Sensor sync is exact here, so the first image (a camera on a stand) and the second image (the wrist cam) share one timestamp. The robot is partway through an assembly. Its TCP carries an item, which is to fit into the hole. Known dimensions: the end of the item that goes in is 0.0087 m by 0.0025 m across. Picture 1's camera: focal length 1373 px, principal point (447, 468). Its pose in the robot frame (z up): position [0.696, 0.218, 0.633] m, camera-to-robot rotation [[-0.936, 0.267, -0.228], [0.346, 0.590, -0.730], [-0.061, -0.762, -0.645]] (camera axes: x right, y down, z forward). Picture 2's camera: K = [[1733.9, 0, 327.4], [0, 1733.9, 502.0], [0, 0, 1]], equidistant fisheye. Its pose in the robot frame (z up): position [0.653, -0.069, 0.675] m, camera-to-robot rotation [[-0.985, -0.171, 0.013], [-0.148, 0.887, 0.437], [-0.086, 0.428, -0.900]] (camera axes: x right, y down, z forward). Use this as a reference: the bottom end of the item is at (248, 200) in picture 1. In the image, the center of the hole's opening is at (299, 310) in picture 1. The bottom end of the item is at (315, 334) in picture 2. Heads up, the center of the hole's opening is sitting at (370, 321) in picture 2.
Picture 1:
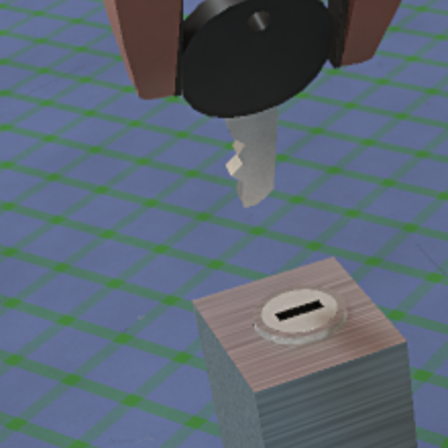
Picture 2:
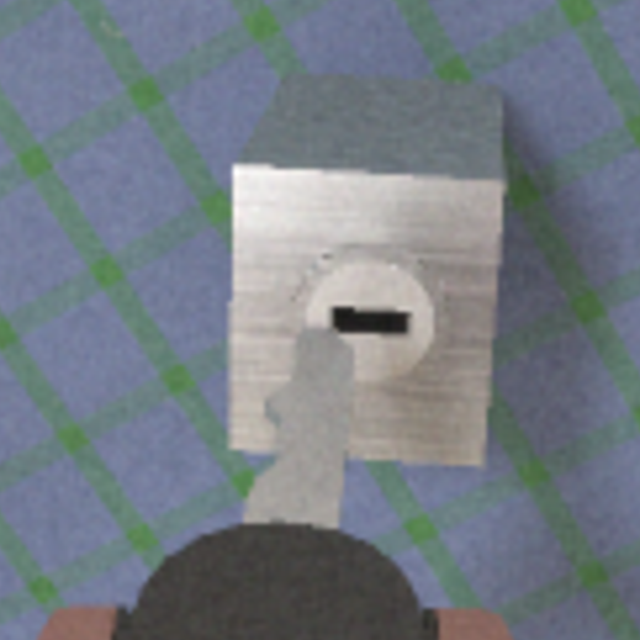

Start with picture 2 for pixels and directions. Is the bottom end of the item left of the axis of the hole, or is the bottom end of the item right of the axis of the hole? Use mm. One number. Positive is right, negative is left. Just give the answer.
-5.5
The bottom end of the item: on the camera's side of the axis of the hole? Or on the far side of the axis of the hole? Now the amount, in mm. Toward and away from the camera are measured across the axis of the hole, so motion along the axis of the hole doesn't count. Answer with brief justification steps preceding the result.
Picture 2: tip at (315, 334), hole at (370, 321)
Picture 1: tip at (248, 200), hole at (299, 310)
Let g be the gap along the axis, d the offset away from picture 2's camera, and s the offset to the right in picture 2
s ≈ -5.5 mm
In picture 2 it looks 2.4 mm out along the axis: 0.34 g + 0.94 d + 0.04 s = 2.4
In picture 1 it looks 21.1 mm out along the axis: 0.84 g - 0.54 d + 0.07 s = 21.1
Solving: g = 22.2 mm, d = -5.2 mm
Final answer: 5.2 mm to the camera's side
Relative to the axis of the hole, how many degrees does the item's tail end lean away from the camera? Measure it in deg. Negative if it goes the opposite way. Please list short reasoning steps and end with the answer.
Tip at (315, 334)
30 mm back along its center line: (285, 571)
If it were straight, that would be at (282, 453)
The difference has a component of 129.5 px away from the camera
At about 10.13 px/mm, that's 129.5 / 10.13 = 12.8 mm
Its tail end leans asin(12.8 / 30) = 25° that way, so its tip points towards the camera
Final answer: 25
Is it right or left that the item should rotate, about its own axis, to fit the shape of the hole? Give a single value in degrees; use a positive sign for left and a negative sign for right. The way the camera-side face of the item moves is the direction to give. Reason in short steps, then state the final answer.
Across its tip, its midline runs from (302, 334) to (328, 335)
Matched to the hole, that would run from (302, 333) to (328, 335)
So it's rolled about 1° left
Final answer: -1
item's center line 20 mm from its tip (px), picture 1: (250, 128)
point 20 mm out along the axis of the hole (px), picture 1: (285, 219)
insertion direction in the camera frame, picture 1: [0.06, 0.76, 0.64]
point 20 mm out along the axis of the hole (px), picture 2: (358, 385)
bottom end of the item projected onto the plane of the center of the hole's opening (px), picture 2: (333, 268)
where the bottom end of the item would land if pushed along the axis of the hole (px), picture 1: (266, 302)
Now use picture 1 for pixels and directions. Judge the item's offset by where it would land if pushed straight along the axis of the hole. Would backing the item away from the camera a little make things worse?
Yes
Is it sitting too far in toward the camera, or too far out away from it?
Too far out away from it
